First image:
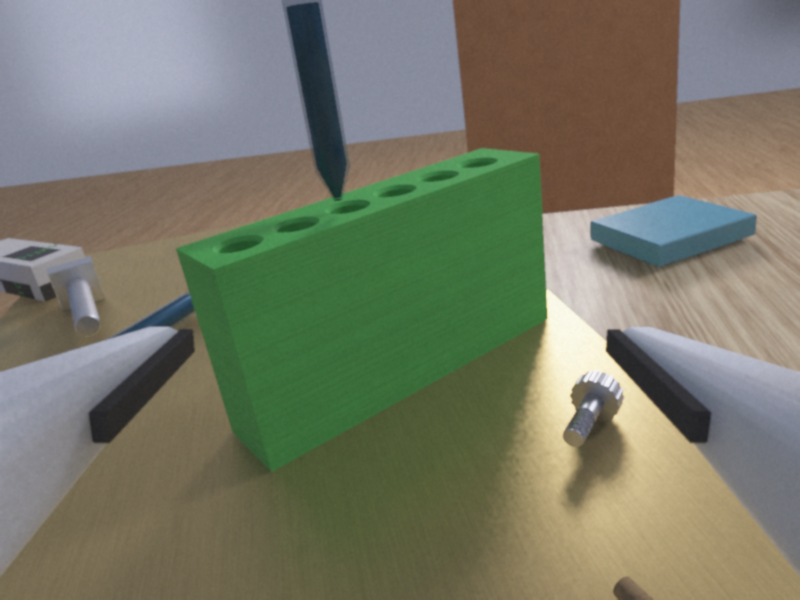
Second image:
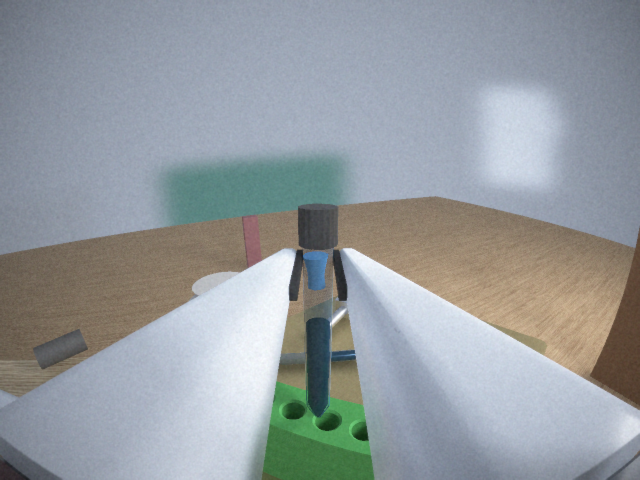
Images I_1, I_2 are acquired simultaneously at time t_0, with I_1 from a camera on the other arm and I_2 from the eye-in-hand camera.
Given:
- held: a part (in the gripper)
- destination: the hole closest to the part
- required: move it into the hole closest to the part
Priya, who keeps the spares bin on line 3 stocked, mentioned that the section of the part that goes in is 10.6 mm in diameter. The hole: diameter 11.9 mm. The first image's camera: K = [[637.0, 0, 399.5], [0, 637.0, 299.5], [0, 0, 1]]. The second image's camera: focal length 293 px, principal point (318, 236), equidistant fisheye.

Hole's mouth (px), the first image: (347, 206)
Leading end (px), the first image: (338, 200)
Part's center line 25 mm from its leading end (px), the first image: (322, 114)
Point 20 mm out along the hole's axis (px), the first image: (335, 141)
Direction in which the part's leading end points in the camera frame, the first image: [0.14, 0.92, 0.37]
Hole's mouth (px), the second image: (327, 420)
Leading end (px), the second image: (318, 416)
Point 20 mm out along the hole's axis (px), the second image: (326, 393)
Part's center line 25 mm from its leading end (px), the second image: (318, 379)
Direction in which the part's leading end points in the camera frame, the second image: [0.00, 0.97, 0.26]
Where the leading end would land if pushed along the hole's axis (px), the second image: (318, 420)
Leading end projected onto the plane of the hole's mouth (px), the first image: (340, 211)

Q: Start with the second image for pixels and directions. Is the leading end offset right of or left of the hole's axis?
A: Left

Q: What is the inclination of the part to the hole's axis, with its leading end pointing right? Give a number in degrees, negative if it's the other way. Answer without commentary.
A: -2

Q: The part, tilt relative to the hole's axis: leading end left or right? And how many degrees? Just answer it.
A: 2° left

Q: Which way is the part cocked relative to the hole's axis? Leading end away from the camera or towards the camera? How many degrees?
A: 1° towards

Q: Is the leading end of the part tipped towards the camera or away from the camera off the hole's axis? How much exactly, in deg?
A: 1° towards
